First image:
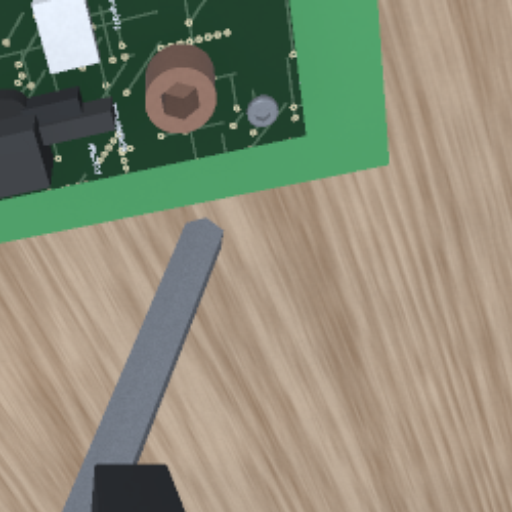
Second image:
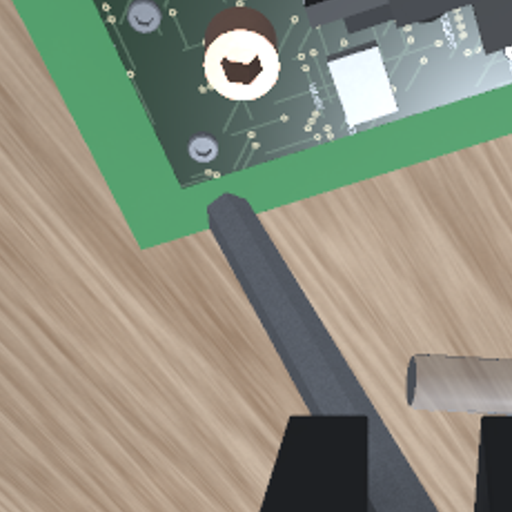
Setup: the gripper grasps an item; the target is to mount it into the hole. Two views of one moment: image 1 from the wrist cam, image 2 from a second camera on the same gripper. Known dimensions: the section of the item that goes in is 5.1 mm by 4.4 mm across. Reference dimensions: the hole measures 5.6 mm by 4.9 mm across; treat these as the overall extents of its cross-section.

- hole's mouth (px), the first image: (180, 101)
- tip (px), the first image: (204, 234)
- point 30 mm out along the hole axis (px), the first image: (183, 222)
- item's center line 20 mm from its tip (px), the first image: (158, 345)
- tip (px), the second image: (227, 212)
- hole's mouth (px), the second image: (241, 65)
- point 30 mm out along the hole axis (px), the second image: (246, 188)
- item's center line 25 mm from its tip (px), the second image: (294, 329)
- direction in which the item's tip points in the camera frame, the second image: [-0.34, -0.58, 0.74]
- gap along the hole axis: 0.0335 m
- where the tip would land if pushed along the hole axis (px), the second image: (224, 72)
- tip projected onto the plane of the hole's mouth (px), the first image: (197, 96)
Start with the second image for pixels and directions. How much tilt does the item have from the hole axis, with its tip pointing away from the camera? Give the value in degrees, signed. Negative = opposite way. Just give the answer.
5
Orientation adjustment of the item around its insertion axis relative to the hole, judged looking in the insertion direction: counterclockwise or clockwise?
counterclockwise
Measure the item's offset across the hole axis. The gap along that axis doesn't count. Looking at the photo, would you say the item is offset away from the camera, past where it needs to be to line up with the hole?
Yes
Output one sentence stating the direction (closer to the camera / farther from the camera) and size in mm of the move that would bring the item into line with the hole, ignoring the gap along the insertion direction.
Move it 0.9 mm closer to the camera.
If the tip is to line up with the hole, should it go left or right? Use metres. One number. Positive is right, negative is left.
0.0022
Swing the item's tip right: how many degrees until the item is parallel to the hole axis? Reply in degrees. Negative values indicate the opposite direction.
14
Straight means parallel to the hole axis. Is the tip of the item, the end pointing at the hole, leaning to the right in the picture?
No
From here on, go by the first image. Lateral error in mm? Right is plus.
2.3 mm
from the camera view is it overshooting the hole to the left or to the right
to the right
